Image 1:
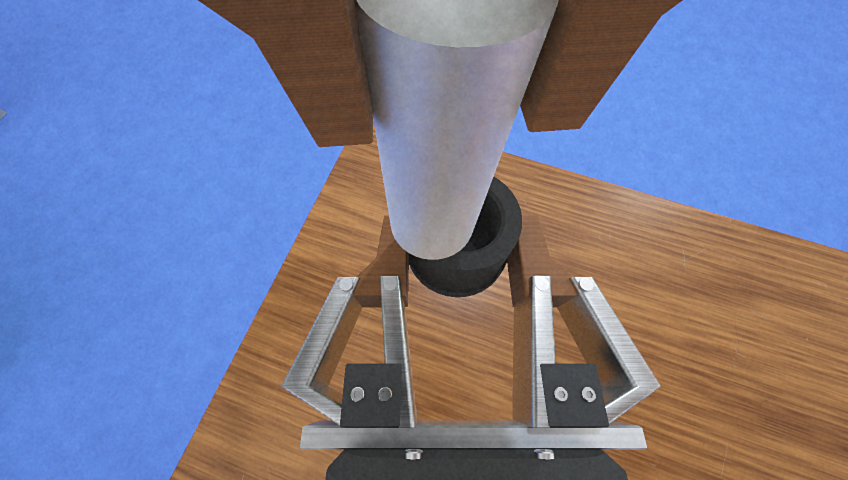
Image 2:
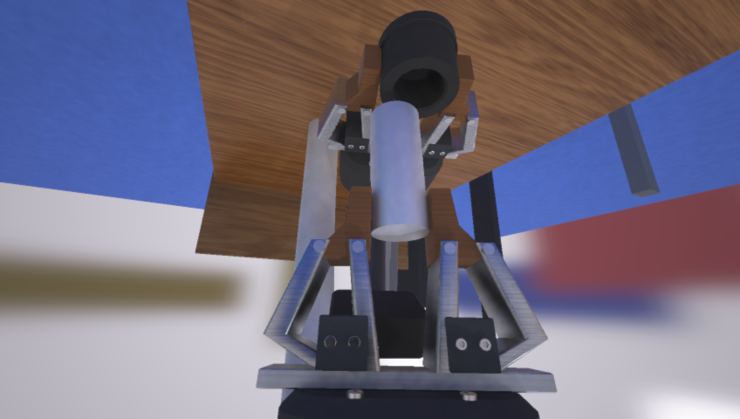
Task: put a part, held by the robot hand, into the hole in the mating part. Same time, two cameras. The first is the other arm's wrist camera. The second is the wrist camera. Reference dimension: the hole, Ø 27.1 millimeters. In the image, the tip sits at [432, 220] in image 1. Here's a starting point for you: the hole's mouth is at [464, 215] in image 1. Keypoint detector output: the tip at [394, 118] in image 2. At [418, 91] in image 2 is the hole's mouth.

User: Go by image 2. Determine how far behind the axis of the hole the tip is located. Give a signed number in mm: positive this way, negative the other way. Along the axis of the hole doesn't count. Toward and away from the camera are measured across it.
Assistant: +5.2
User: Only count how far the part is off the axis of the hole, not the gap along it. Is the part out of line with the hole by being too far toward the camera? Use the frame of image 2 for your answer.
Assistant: No
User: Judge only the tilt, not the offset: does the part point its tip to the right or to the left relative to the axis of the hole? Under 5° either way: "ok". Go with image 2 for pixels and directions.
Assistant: ok
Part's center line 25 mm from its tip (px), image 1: [436, 171]
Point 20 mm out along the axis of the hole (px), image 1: [471, 182]
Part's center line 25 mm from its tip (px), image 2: [396, 158]
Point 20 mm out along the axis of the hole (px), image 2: [420, 122]
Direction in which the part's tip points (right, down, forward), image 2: [-0.01, -0.92, 0.38]
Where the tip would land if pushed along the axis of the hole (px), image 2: [393, 101]
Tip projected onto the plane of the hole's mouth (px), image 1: [431, 236]
